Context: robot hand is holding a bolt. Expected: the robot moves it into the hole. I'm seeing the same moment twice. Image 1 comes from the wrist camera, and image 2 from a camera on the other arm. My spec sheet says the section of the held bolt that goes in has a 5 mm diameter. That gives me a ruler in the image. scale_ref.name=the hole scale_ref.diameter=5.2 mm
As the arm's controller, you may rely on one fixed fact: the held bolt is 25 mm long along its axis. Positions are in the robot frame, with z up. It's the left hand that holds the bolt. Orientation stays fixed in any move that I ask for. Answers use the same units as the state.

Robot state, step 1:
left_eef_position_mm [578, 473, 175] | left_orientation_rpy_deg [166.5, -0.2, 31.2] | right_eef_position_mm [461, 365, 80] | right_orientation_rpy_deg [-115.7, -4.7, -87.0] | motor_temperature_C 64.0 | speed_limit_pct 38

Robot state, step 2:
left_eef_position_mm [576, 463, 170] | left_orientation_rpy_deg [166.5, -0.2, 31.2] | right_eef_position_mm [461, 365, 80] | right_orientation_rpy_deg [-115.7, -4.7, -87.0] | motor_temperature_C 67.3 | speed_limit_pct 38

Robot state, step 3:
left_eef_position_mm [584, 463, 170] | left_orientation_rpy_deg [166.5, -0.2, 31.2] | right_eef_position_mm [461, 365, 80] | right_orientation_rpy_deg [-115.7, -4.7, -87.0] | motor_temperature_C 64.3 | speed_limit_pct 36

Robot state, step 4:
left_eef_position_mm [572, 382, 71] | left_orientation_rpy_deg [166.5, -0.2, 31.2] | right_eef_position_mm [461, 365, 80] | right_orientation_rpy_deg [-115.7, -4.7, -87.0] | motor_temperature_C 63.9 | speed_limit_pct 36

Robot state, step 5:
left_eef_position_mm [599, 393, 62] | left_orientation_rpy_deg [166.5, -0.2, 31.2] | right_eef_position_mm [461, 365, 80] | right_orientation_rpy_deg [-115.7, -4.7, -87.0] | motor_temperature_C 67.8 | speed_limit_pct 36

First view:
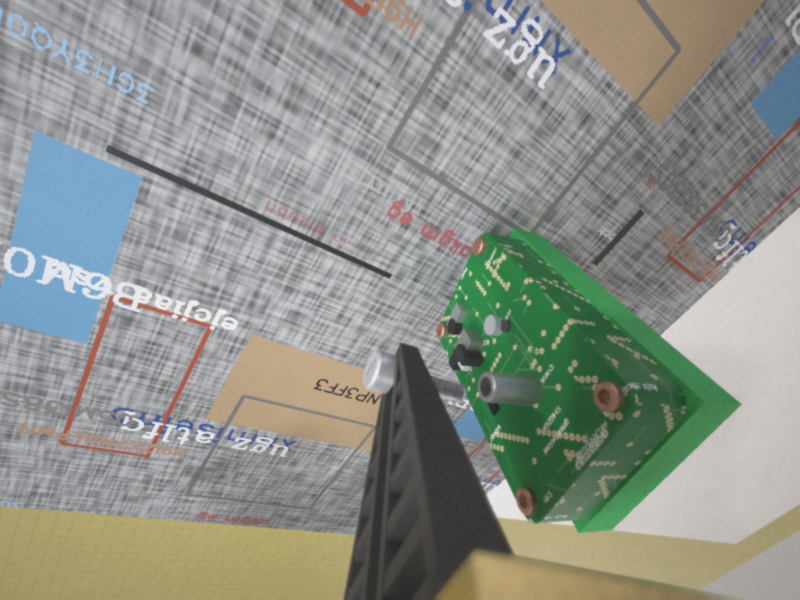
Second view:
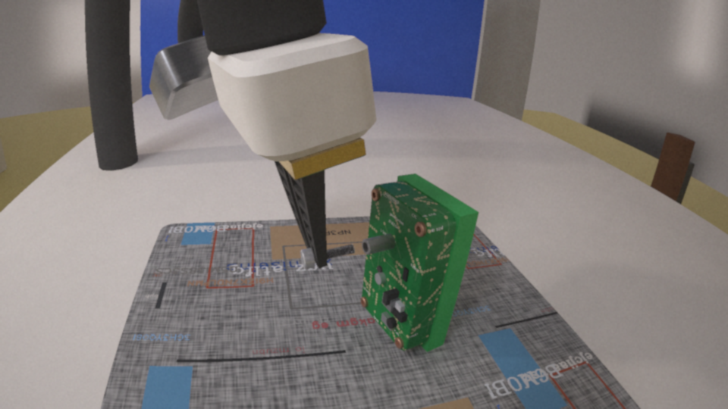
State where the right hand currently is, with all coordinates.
[461, 365, 80]
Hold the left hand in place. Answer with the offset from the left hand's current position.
[0, 0, 0]
